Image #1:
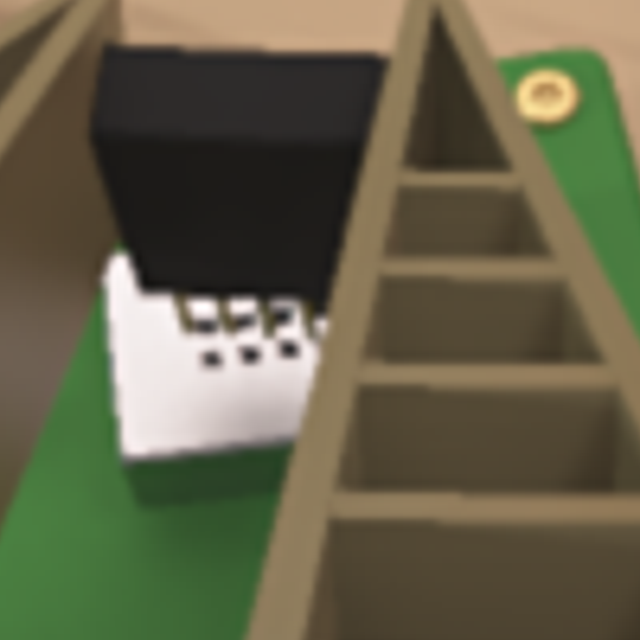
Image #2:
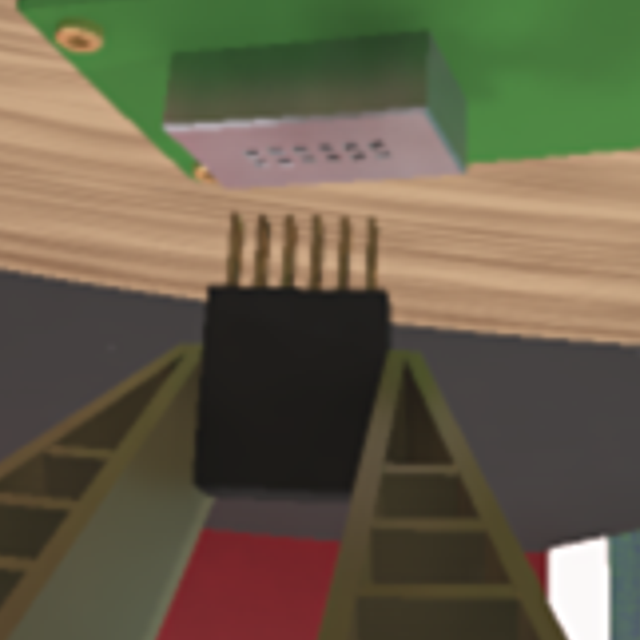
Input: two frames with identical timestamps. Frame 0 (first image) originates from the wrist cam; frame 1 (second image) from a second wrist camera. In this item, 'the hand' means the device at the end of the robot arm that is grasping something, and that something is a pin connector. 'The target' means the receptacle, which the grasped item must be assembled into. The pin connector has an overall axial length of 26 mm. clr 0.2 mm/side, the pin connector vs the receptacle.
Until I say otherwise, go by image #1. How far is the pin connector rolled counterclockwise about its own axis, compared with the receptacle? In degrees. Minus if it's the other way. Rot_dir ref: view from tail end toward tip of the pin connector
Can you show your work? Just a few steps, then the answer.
Across its tip, its midline runs from (185, 312) to (402, 320)
Matched to the receptacle, that would run from (185, 331) to (400, 301)
So it's rolled about 12° clockwise
Answer: -12

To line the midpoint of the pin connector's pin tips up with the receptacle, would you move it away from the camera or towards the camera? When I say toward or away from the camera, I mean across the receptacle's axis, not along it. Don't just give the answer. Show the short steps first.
Image #1: tip at (293, 317), receptacle at (305, 330)
Image #2: tip at (305, 221), receptacle at (317, 154)
Let g be the gap along the axis, d the offset away from image #1's camera, and s the offset to the right in image #1
s ≈ -0.6 mm
In image #1 it looks 0.9 mm out along the axis: 0.47 g + 0.88 d = 0.9
In image #2 it looks 6.3 mm out along the axis: 0.92 g + 0.35 d + 0.15 s = 6.3
Solving: g = 8.2 mm, d = -3.4 mm
Answer: away

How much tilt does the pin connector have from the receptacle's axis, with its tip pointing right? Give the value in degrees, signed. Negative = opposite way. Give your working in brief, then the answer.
Tip at (293, 317)
20 mm back along its center line: (257, 151)
If it were straight, that would be at (257, 151)
The difference has a component of 0.0 px right
At about 18.2 px/mm, that's 0.0 / 18.2 = 0.0 mm
Its tail end leans asin(0.0 / 20) = 0° that way
Answer: 0
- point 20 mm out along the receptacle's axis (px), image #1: (272, 176)
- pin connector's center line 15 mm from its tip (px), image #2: (296, 377)
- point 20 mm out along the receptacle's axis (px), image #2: (306, 352)
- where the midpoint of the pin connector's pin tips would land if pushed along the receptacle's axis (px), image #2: (310, 141)
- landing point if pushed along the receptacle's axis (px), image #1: (305, 373)
